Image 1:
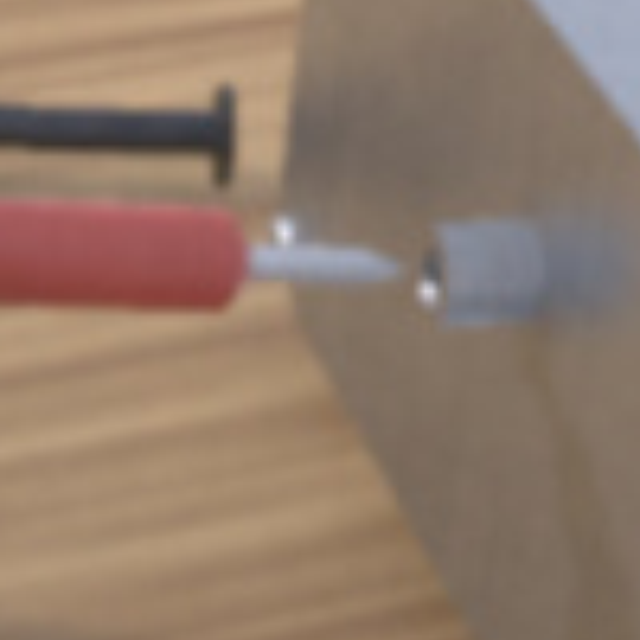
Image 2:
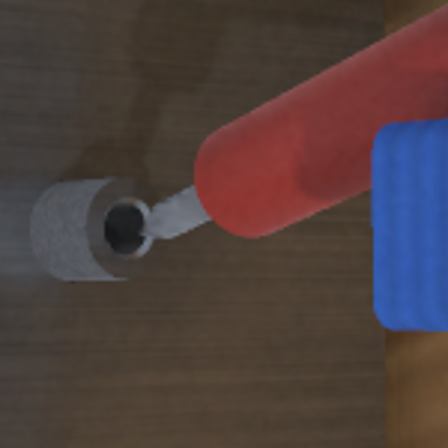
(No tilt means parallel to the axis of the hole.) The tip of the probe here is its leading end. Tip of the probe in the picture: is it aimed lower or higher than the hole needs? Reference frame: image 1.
lower

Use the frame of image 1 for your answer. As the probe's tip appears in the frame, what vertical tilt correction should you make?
Tip tilted up

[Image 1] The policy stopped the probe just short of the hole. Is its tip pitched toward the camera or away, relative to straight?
Its tip is pitched away from the camera.

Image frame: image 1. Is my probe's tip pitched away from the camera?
Yes.

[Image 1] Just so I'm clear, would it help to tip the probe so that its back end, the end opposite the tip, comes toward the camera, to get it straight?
No
